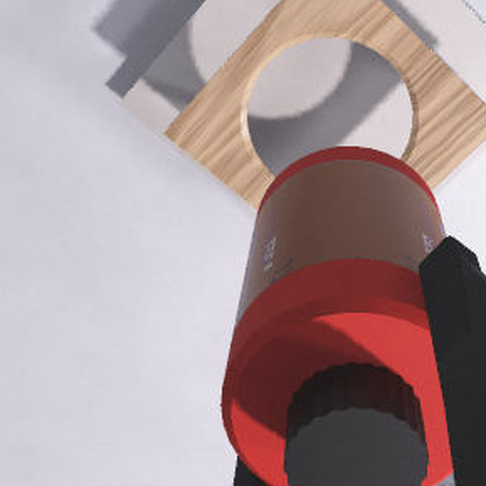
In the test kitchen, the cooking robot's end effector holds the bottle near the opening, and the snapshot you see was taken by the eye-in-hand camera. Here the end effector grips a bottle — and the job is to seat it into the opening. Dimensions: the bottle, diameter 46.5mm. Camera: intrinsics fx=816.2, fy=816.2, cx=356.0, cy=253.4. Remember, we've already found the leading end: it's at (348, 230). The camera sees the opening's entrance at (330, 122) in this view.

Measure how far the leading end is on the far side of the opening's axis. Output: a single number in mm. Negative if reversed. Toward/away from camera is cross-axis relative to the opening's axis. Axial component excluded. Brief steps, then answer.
Leading end at (348, 230), opening at (330, 122)
Gap along the axis ≈ 78.6 mm
Pushed straight in, it lands at (345, 127)
Its miss has a component of 5.4 px away from the camera
Scale that way ≈ 2.85 px/mm
Offset = 5.4 / 2.85 = 1.9 mm
So: 1.9
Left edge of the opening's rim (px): (246, 122)
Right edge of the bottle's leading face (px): (432, 229)
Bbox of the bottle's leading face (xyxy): [264, 151, 432, 302]
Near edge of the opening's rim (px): (328, 38)
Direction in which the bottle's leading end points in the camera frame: [-0.02, -0.47, 0.88]
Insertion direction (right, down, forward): [-0.02, -0.47, 0.88]
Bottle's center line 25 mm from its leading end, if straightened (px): (350, 279)
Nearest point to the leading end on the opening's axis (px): (328, 223)
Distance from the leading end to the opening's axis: 5.4 mm
